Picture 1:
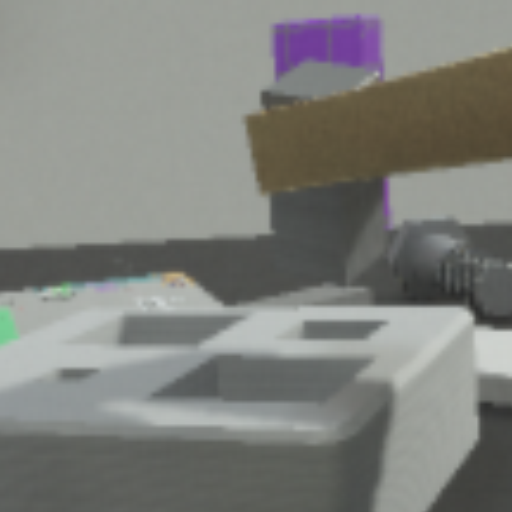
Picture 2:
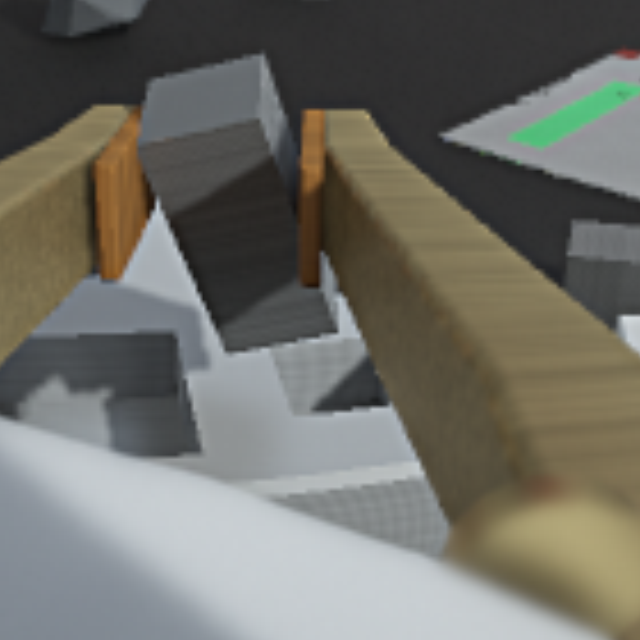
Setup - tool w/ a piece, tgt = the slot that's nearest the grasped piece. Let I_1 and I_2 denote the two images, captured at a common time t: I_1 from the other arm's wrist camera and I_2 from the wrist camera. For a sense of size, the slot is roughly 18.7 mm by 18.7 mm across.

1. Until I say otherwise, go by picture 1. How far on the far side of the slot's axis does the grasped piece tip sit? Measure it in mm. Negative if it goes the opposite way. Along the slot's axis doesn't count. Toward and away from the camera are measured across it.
-10.6
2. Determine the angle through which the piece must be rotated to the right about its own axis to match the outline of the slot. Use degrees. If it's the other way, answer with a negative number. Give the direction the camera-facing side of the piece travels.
13
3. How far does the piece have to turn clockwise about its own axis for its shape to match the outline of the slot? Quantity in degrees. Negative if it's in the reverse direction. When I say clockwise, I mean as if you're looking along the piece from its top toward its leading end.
-13
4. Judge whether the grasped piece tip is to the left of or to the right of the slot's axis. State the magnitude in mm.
right, 0.2 mm
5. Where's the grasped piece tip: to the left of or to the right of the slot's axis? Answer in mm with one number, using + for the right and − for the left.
0.2
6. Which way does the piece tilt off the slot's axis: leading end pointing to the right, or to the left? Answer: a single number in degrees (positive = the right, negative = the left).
-1
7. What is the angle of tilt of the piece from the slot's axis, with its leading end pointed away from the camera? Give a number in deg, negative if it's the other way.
20
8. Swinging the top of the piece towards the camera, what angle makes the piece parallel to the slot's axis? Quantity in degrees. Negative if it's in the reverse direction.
-20
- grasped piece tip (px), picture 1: (330, 261)
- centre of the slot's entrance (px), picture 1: (333, 329)
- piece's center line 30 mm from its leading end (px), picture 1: (323, 110)
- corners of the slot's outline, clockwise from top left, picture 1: (273, 339), (304, 319), (391, 319), (365, 339)
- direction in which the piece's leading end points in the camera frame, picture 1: [0.11, 0.82, 0.56]
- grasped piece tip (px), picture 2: (282, 307)
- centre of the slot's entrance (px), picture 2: (342, 373)
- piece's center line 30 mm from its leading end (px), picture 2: (214, 134)
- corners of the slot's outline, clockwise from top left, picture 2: (268, 346), (385, 334), (422, 401), (293, 416)
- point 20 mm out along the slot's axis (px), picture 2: (348, 259)
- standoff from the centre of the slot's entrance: 15.1 mm
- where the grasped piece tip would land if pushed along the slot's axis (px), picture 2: (281, 394)
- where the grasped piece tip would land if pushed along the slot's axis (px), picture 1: (335, 340)
